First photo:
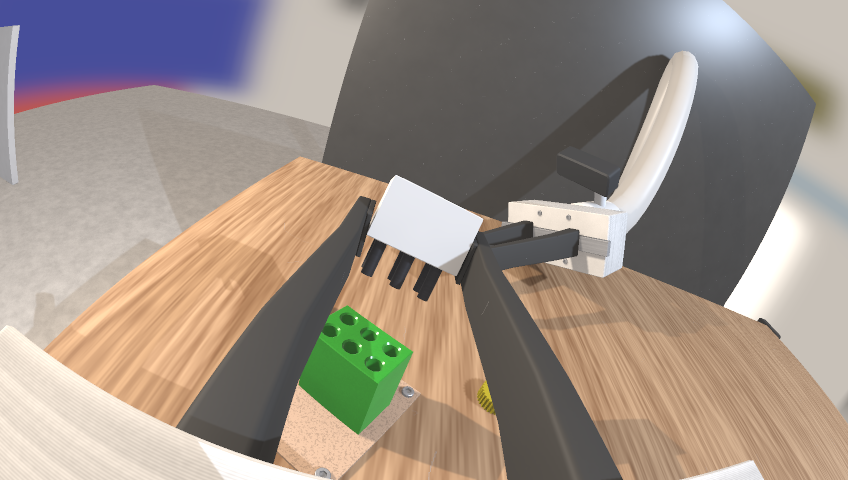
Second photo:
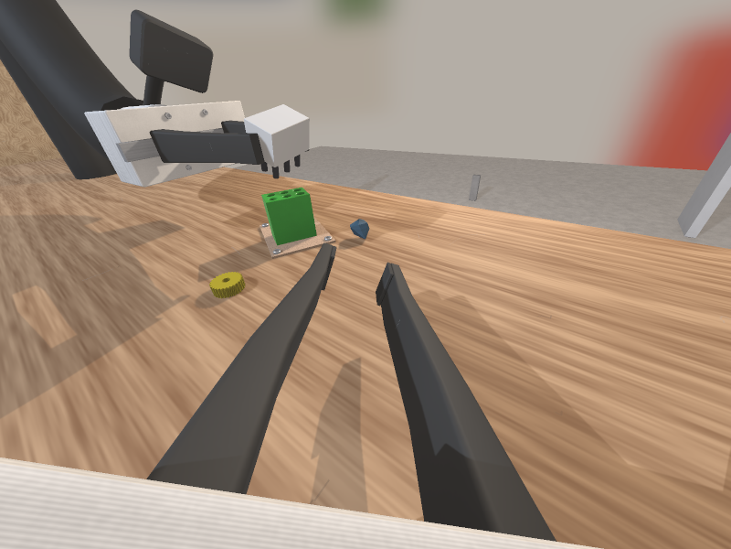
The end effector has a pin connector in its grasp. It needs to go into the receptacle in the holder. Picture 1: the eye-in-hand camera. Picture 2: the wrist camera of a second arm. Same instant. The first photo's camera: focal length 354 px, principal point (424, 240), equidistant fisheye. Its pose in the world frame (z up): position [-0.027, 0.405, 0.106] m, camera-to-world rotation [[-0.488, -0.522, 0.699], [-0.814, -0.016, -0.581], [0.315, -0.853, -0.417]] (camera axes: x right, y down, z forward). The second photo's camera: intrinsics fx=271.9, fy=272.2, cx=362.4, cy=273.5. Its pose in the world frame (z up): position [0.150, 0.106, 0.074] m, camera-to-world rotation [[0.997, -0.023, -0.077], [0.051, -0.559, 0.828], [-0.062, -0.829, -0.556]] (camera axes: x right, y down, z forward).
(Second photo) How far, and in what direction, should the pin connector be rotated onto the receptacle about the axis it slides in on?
32 degrees clockwise
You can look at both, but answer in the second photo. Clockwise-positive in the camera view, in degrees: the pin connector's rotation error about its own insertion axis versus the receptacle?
-32°
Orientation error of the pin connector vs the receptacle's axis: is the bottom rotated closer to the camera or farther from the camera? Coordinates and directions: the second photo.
farther
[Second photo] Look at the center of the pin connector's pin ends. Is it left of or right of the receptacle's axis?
right
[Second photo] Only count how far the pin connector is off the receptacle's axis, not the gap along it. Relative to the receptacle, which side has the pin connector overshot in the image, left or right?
Right
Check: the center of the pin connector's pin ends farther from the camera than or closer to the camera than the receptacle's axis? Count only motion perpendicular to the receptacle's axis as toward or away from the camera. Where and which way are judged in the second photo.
closer
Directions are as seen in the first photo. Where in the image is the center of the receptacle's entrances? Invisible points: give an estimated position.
(361, 340)
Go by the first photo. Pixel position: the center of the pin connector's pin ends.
(393, 283)
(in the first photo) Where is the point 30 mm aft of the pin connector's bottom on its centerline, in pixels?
(425, 216)
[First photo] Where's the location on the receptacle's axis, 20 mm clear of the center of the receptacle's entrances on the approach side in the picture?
(372, 304)
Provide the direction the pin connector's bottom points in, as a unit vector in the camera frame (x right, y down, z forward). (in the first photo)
[-0.43, 0.90, 0.02]
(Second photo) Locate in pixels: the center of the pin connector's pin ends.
(281, 167)
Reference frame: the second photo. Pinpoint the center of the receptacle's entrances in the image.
(285, 194)
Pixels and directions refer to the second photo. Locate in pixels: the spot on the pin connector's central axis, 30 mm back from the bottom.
(278, 130)
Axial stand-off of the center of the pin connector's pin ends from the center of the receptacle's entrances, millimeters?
25 mm
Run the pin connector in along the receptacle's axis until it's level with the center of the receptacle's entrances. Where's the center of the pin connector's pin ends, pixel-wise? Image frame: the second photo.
(288, 198)
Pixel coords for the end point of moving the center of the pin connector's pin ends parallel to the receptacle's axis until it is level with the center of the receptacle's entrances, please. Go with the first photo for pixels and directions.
(378, 327)
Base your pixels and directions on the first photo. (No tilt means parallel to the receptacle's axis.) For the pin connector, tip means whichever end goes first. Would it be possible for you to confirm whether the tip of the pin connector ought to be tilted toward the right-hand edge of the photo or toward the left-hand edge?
It ought to be tilted toward the right-hand edge.
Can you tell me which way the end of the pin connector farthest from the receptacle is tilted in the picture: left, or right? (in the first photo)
Right
